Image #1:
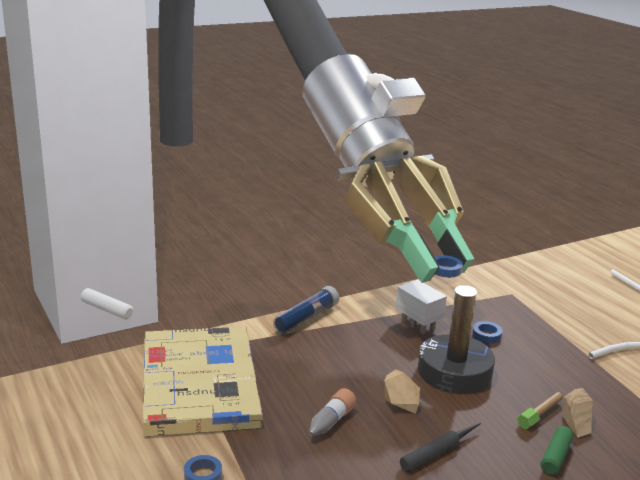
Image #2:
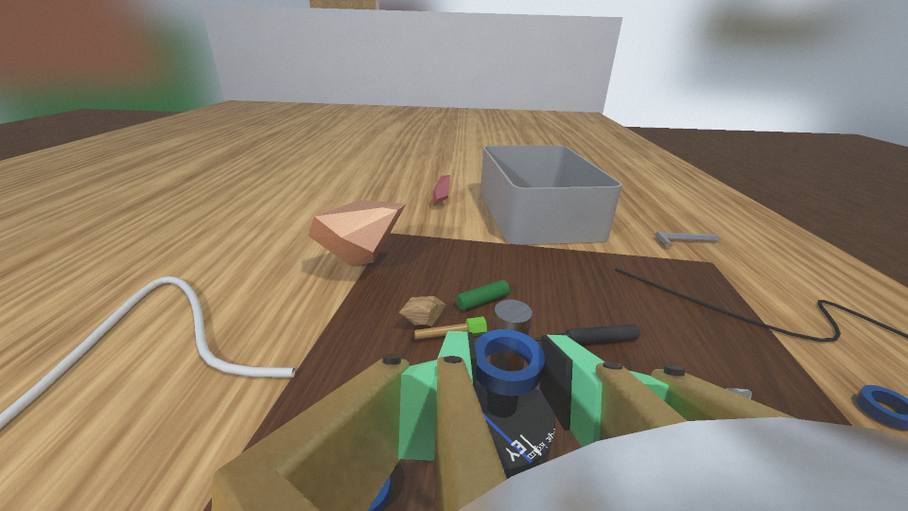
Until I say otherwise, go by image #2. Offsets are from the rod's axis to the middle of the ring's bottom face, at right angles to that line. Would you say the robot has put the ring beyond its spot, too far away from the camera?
No
